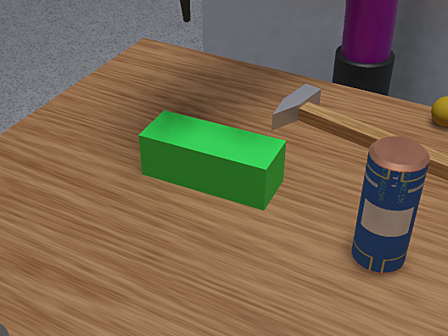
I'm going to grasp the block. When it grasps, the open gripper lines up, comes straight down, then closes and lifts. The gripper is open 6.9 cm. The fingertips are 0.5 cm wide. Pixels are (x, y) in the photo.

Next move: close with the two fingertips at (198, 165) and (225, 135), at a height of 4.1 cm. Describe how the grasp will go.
It's held firmly, and lifts cleanly.
